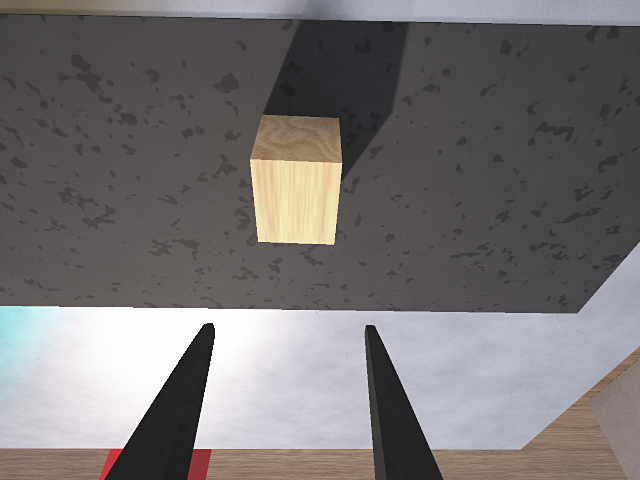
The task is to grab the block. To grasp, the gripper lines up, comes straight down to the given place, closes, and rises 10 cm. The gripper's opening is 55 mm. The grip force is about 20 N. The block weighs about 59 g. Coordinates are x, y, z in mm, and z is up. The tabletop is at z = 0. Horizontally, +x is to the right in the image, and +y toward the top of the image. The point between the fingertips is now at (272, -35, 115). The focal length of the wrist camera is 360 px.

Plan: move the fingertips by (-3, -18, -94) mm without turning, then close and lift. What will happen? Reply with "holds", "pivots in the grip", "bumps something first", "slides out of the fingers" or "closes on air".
holds

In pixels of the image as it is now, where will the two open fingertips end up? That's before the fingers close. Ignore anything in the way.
(250, 205) and (344, 206)

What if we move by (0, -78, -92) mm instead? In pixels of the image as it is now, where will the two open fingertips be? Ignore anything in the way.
(265, 275) and (344, 276)

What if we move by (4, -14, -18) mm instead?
(240, 309) and (368, 310)

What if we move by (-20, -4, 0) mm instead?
(164, 333) and (311, 334)
